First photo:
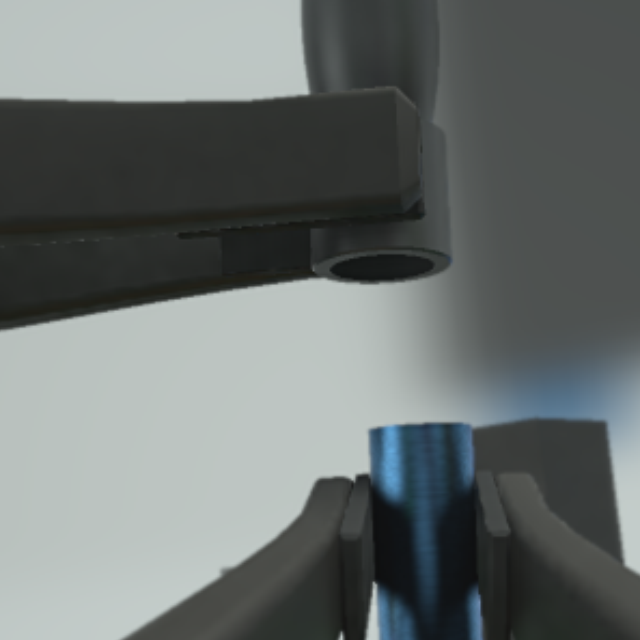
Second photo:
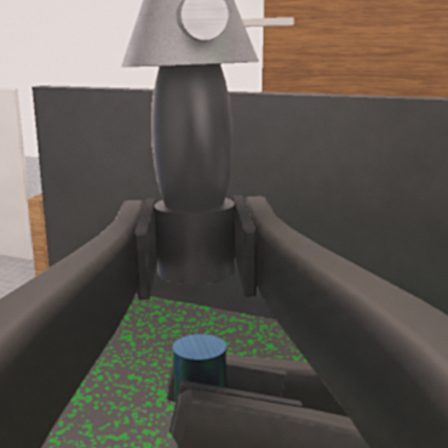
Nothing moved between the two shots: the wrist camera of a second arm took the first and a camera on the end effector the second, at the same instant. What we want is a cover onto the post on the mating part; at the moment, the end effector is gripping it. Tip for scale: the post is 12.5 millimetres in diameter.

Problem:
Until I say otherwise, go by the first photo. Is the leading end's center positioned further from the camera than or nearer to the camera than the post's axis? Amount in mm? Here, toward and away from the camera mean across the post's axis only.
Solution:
Further, 0.5 mm
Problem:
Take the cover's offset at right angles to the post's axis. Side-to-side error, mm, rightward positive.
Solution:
-3.5 mm
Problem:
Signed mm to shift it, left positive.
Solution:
-3.5 mm
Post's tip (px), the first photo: (419, 427)
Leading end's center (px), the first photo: (382, 268)
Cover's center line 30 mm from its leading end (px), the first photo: (369, 20)
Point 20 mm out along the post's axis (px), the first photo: (411, 261)
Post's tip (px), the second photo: (199, 346)
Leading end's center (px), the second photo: (196, 271)
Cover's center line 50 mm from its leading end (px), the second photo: (188, 31)
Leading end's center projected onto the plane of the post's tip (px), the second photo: (199, 353)
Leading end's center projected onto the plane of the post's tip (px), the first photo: (390, 429)
